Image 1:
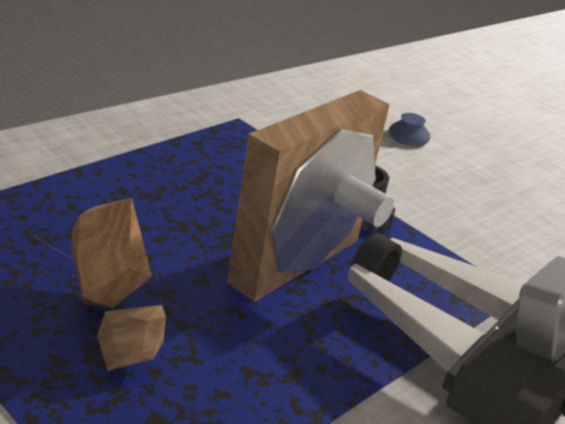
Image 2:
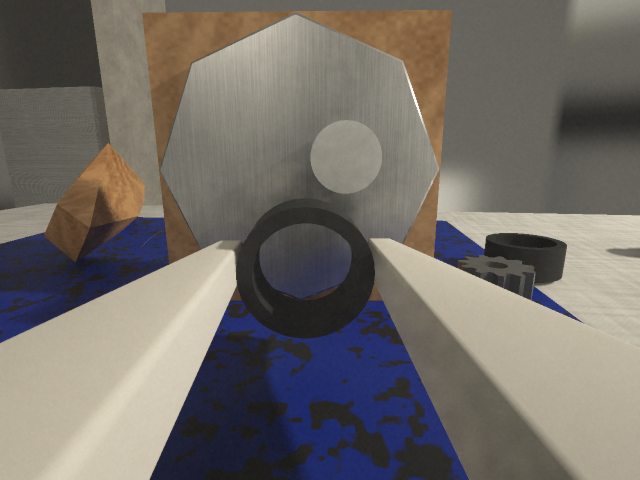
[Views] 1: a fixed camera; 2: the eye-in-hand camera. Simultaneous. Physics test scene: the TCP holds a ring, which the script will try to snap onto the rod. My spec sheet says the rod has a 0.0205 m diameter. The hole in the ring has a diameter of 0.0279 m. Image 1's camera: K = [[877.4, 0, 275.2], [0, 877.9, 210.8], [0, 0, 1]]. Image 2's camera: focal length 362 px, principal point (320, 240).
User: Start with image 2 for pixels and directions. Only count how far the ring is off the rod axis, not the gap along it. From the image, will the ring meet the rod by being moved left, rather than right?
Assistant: No
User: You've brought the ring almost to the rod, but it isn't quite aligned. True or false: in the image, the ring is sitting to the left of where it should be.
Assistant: True
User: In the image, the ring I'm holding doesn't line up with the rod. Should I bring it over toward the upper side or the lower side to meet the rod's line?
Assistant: upper
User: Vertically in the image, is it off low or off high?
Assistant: Low
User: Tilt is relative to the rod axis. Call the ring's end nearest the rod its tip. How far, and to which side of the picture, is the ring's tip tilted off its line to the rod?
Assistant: 3° to the left
